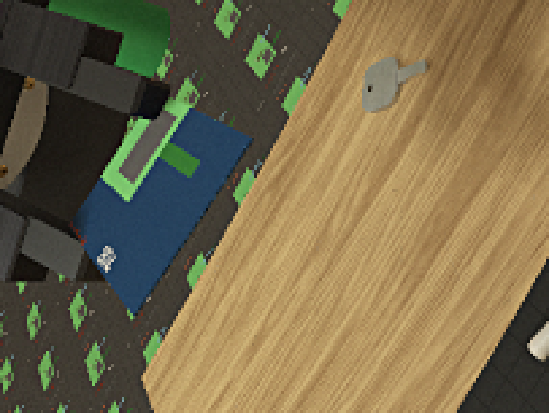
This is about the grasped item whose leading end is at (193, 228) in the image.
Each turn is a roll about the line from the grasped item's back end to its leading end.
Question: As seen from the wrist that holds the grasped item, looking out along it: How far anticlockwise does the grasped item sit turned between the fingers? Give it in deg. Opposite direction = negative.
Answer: 16

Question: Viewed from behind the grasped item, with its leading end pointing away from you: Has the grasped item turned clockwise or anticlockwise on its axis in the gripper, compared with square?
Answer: Anticlockwise
